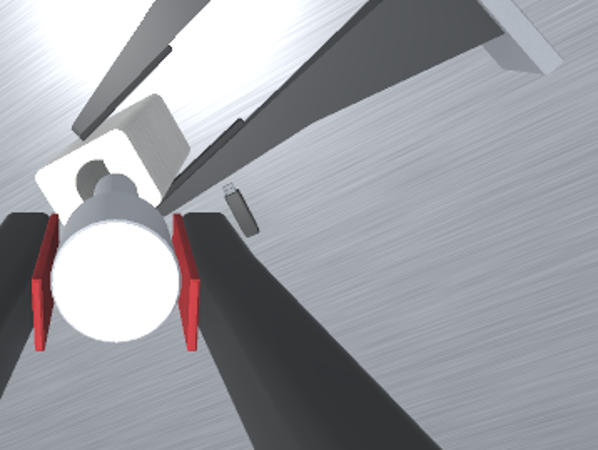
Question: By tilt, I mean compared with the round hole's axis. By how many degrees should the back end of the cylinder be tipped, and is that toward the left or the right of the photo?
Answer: 16.5°, toward the left.

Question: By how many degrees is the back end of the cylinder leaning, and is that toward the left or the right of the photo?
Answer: 16.5°, toward the right.

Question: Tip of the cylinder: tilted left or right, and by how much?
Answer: Left by 16.5°

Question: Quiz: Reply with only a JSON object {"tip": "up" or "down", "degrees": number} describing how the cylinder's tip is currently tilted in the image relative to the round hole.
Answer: {"tip": "down", "degrees": 9.4}

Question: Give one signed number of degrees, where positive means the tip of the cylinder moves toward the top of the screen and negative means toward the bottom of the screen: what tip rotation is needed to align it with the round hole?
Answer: 9.4

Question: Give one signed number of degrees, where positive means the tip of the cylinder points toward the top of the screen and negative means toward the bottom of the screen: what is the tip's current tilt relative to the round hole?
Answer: -9.4

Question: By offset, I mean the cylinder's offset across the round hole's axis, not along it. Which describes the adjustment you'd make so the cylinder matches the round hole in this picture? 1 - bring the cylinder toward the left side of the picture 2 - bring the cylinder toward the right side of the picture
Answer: 1

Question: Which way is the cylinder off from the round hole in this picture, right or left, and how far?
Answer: Right, 6 mm

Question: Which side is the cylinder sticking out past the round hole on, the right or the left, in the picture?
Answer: right
